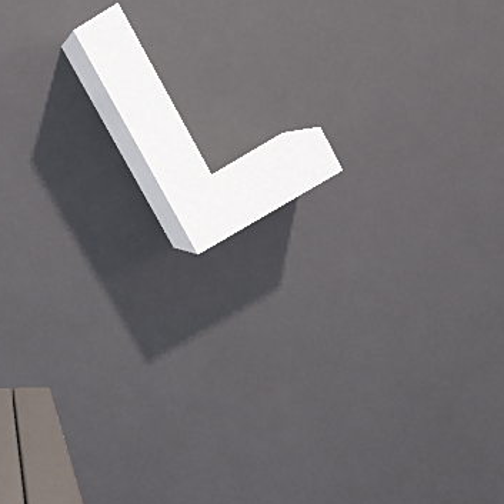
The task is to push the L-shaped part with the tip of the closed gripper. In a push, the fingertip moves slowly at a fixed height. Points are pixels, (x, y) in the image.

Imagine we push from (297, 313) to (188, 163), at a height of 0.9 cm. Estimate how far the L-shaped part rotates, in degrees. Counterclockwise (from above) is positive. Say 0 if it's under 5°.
0
